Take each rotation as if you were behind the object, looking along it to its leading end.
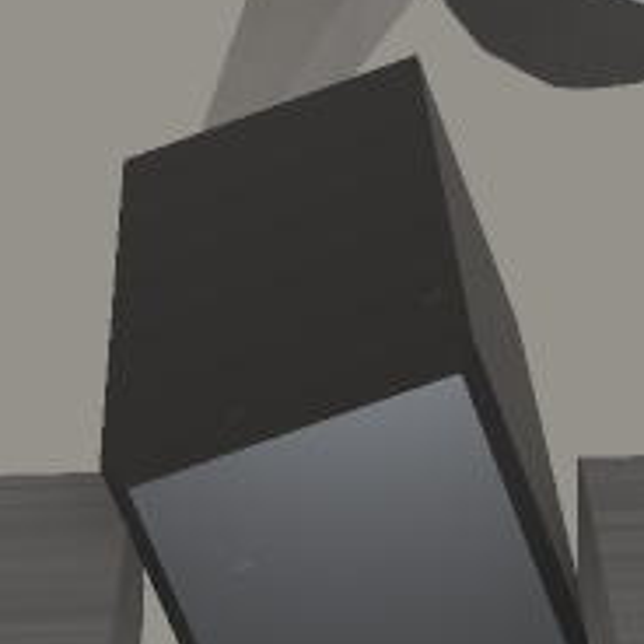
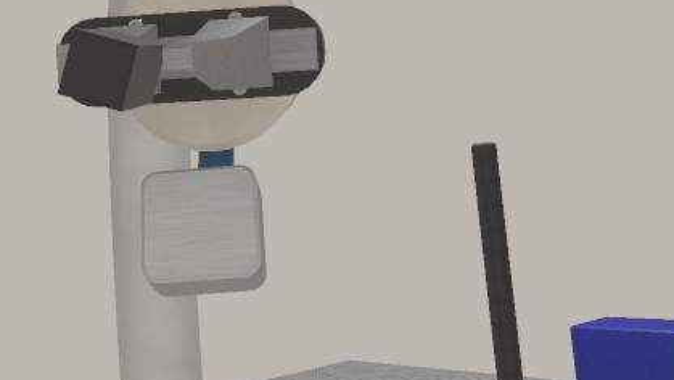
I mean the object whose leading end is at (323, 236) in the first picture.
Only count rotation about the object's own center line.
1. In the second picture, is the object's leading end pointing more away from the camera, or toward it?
Toward
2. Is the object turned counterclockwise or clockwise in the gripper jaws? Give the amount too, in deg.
Counterclockwise, 18°
